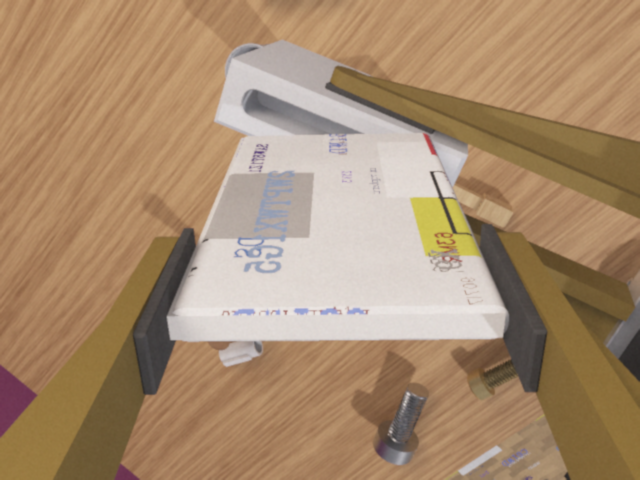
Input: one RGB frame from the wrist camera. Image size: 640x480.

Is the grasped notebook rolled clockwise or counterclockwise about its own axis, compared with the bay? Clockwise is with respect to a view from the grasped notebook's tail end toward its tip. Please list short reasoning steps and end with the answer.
Across its tip, its midline runs from (244, 145) to (428, 142)
Matched to the bay, that would run from (247, 114) to (420, 173)
So it's rolled about 21° counterclockwise
So: counterclockwise

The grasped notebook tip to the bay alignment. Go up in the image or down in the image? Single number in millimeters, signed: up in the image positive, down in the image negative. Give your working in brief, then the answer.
Tip at (336, 144), bay at (329, 135)
Gap along the axis ≈ 5.8 mm
Pushed straight in, it lands at (339, 140)
Its miss has a component of 4.2 px down in the image
Scale that way ≈ 3.05 px/mm
Offset = 4.2 / 3.05 = 1.4 mm
So: 1.4

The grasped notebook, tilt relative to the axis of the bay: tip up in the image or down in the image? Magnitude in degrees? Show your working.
Tip at (336, 144)
50 mm back along its center line: (336, 208)
If it were straight, that would be at (297, 194)
The difference has a component of 12.7 px down in the image
At about 3.86 px/mm, that's 12.7 / 3.86 = 3.3 mm
Its tail end leans asin(3.3 / 50) = 4° that way, so its tip points up in the image
So: 4° up

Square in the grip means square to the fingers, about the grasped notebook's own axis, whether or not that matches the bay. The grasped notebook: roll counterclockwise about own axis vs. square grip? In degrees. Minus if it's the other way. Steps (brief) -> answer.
Across its tip, its midline runs from (244, 145) to (428, 142)
Square in the fingers, that would run from (244, 145) to (428, 142)
So it's rolled about 0°
So: 0

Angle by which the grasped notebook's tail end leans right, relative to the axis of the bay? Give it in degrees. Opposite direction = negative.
11

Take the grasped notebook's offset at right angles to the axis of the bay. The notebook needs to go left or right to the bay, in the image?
Left

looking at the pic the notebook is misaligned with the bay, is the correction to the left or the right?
to the left

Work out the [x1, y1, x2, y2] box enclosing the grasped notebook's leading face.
[244, 135, 428, 153]

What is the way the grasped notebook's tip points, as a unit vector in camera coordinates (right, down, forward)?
[0.02, -0.45, 0.89]

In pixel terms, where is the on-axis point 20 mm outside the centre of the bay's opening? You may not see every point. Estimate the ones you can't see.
(316, 150)

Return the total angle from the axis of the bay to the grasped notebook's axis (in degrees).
12
